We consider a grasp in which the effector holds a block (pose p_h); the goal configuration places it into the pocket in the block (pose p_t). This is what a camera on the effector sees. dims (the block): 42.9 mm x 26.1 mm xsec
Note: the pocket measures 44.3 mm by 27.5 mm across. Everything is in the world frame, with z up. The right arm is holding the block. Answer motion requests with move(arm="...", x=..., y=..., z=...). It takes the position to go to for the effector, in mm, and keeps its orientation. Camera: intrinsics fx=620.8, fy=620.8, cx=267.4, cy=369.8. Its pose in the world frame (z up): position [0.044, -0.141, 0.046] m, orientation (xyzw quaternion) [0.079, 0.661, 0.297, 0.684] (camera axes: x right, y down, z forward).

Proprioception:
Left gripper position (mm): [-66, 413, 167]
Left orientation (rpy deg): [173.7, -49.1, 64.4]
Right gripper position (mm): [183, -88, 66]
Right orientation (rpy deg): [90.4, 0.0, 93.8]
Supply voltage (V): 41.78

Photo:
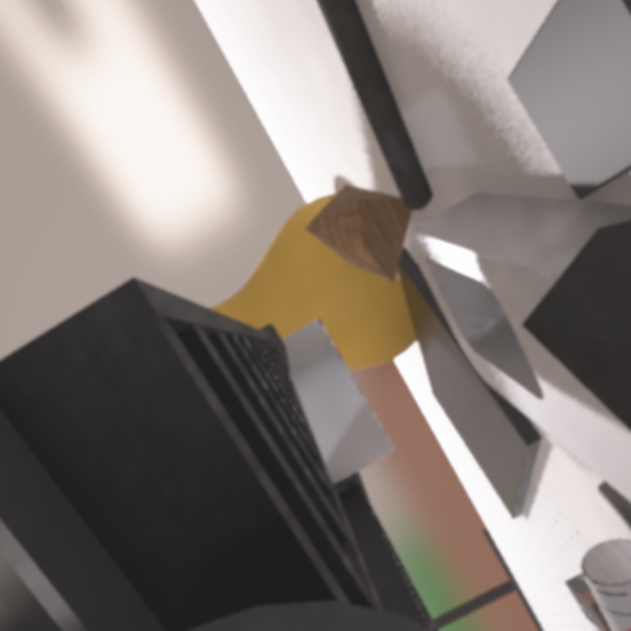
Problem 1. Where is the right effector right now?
[183, -88, 66]
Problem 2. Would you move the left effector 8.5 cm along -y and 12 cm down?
move(arm="left", x=-66, y=328, z=47)
